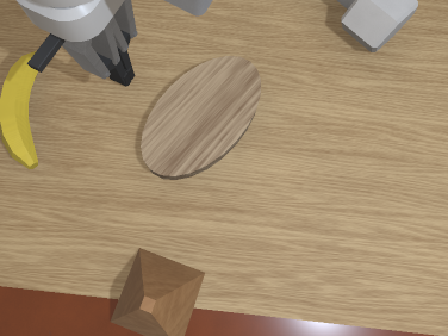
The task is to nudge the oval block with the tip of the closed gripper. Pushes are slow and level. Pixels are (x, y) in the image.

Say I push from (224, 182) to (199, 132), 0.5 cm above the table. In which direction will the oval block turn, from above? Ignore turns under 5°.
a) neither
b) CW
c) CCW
b

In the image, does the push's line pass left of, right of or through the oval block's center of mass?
Left of it

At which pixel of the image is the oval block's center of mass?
(202, 115)

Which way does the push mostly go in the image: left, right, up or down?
up
